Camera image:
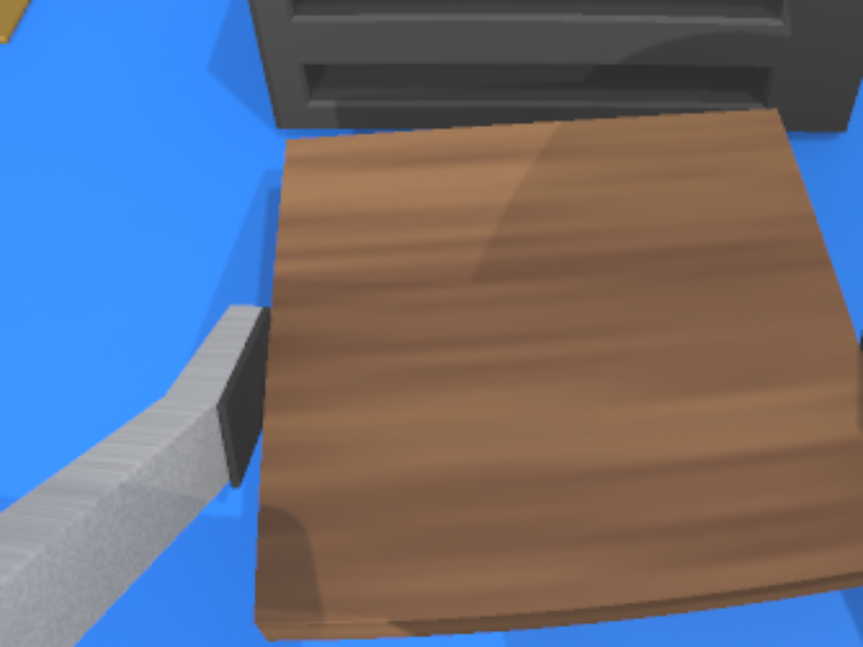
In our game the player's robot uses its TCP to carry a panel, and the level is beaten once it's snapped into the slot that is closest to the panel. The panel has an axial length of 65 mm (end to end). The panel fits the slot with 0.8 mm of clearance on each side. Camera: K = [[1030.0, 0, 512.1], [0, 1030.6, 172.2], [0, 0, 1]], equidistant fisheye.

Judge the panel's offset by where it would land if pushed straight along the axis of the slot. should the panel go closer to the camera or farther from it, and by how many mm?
farther from the camera, 2.7 mm
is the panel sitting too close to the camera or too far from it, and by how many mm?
too close to the camera, 2.7 mm
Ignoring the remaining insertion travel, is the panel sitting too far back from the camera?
No.
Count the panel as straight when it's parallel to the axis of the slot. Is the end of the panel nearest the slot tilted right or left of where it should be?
left
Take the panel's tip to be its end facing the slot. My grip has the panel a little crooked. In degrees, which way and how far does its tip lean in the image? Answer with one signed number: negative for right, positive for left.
5°
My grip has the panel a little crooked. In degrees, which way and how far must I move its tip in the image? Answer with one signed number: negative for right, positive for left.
-5°
